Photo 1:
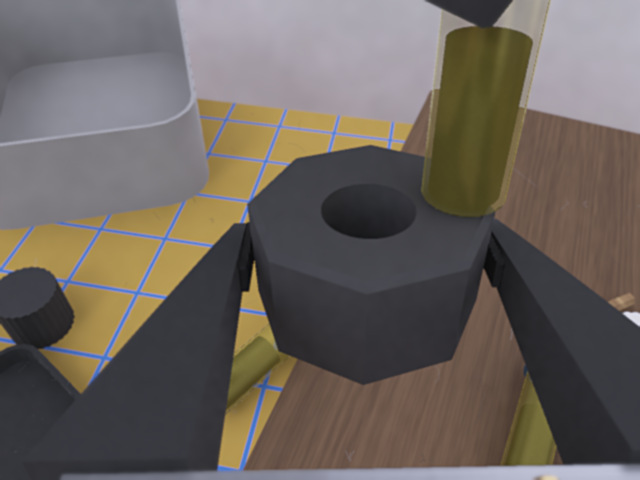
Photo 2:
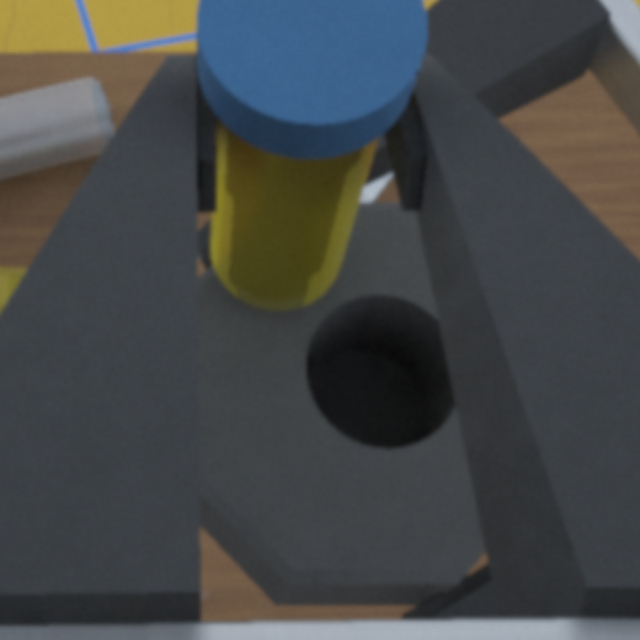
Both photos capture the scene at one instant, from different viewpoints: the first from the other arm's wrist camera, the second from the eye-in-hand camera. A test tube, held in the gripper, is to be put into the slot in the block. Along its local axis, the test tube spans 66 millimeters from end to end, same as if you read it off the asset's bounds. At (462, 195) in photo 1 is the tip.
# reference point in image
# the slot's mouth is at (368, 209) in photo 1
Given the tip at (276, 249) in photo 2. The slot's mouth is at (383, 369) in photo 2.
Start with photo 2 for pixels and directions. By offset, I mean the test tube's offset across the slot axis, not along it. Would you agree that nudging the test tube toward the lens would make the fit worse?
No
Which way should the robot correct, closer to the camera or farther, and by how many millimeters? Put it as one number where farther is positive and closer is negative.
-12 mm
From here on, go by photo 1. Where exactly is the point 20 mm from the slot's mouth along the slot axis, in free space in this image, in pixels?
(371, 131)
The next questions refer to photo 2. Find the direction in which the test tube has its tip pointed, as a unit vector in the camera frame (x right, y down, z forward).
[0.00, 0.46, 0.89]
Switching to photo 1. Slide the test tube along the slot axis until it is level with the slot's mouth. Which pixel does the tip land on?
(462, 196)
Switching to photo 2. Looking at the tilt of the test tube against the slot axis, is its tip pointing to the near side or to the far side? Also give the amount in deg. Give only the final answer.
0°
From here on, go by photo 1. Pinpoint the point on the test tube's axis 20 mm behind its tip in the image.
(475, 118)
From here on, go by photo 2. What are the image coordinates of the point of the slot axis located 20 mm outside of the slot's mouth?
(403, 328)
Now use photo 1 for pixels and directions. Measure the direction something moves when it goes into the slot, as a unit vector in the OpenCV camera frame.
[0.02, 0.78, 0.62]
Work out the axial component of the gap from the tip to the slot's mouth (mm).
0
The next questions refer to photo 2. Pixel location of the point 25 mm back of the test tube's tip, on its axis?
(286, 182)
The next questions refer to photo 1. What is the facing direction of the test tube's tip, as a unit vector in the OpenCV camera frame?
[0.02, 0.78, 0.62]
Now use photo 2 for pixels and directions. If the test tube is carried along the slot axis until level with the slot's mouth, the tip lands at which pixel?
(276, 249)
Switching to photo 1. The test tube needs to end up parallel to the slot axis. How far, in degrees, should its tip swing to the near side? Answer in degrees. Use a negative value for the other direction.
0
